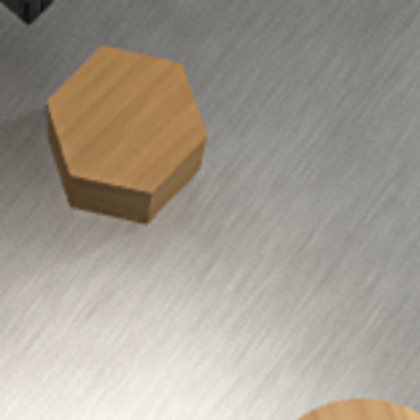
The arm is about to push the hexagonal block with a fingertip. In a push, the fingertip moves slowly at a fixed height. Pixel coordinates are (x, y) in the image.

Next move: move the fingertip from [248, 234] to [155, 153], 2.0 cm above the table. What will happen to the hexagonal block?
It slides along with almost no turn.
